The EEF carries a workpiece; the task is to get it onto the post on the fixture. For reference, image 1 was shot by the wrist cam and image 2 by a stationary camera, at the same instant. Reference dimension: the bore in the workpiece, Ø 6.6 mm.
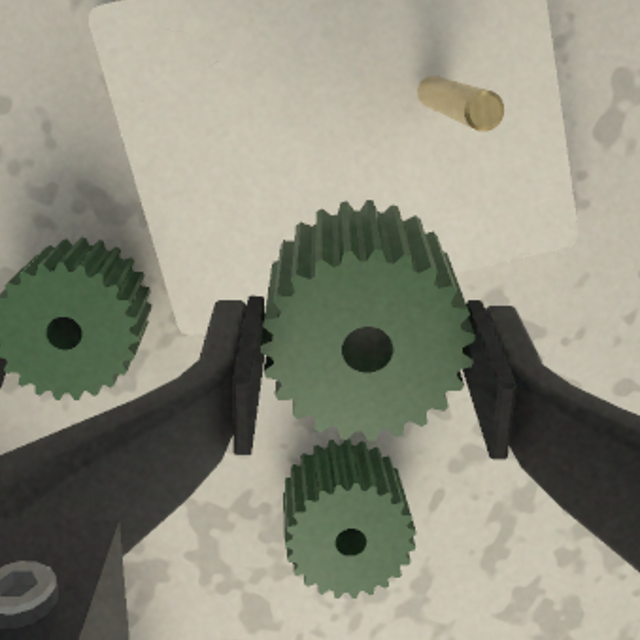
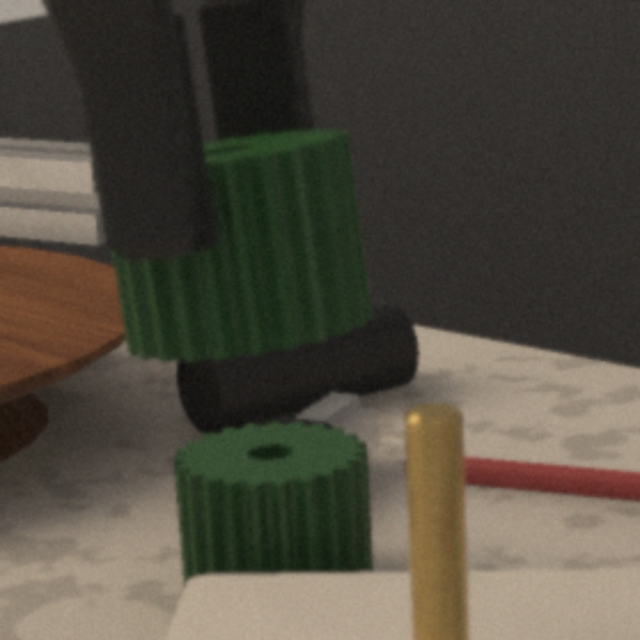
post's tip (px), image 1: (485, 111)
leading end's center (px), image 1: (361, 288)
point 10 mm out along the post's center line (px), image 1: (503, 118)
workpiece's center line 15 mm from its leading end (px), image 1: (365, 332)
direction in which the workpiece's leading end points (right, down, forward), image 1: [-0.01, -0.39, 0.92]
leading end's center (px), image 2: (250, 333)
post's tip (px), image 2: (433, 409)
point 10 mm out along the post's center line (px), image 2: (430, 312)
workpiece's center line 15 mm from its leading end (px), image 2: (230, 198)
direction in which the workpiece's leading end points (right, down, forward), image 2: [0.14, 0.95, 0.27]
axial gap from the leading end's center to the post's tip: 1.9 mm
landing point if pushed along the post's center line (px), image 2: (251, 349)
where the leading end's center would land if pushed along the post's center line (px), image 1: (359, 284)
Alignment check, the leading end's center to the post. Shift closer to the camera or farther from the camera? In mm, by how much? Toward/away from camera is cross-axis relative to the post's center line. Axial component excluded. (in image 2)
25.1 mm closer
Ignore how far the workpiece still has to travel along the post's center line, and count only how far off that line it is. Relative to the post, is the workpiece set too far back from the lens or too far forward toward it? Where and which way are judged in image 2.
Too far back from the lens, 25.1 mm.
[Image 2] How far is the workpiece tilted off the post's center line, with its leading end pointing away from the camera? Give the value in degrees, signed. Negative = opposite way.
-5
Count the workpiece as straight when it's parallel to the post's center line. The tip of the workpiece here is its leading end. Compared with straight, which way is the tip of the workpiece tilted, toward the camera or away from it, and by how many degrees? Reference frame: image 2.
Toward the camera, 5°
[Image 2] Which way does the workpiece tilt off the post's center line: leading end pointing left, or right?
right
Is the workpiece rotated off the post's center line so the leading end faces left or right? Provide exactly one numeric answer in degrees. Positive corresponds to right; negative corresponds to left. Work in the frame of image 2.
5
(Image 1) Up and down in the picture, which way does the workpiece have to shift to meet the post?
Up
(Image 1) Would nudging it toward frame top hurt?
No
